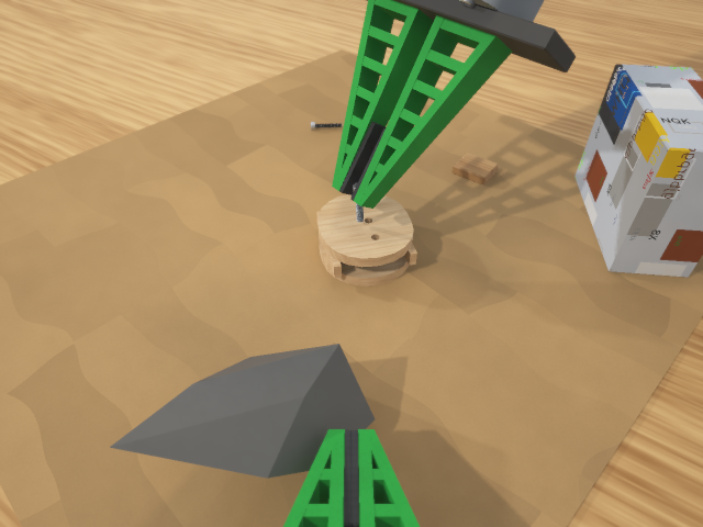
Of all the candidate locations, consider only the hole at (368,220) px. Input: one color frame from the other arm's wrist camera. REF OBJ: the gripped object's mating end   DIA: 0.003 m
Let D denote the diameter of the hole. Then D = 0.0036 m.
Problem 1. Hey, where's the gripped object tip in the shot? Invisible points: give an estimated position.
(360, 220)

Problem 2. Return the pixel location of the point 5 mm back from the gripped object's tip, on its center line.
(359, 211)

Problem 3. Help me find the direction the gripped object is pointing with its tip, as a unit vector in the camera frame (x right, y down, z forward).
[0.05, 0.69, 0.72]

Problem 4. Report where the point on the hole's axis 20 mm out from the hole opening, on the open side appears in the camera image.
(369, 181)

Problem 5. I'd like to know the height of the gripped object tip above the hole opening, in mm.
2.6

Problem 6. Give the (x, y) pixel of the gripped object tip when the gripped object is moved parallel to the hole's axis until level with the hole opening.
(360, 225)

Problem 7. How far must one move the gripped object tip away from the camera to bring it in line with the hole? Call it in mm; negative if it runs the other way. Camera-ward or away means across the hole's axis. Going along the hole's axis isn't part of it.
3.1
